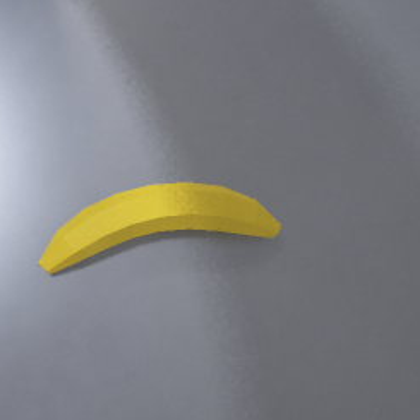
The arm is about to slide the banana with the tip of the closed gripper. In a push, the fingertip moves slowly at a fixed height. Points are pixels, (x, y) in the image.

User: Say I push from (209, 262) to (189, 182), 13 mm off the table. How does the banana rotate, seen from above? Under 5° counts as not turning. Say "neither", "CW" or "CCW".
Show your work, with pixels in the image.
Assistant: In the image, it goes mostly up.
The center of mass is at (157, 217).
The push's line passes right of the center of mass.
Pushing up, right of the center of mass, turns it counterclockwise.
Answer: CCW
